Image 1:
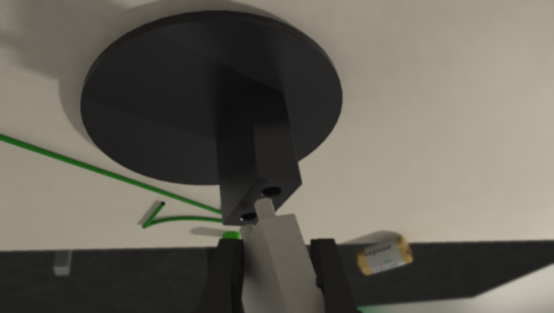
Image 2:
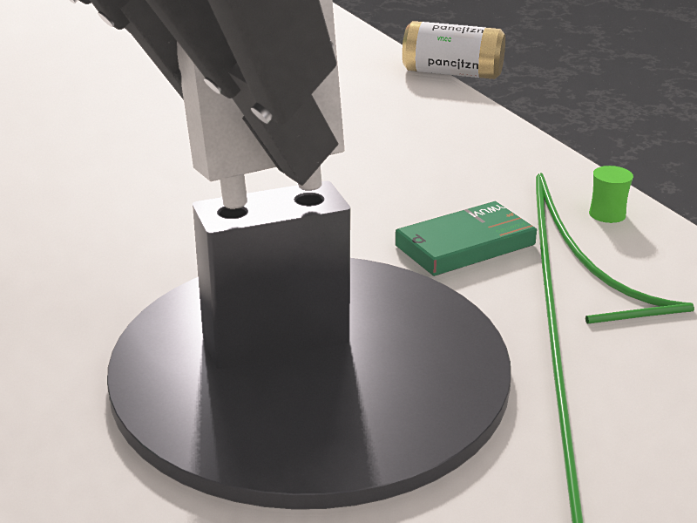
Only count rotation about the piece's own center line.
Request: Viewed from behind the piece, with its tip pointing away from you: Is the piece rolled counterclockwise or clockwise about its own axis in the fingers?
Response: clockwise
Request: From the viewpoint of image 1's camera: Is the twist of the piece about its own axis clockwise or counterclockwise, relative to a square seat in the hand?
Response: clockwise
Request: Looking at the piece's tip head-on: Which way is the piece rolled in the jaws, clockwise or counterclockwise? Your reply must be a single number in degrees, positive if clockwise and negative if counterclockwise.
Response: -20
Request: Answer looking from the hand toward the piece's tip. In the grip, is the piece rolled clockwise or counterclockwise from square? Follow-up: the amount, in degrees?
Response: 20 degrees clockwise
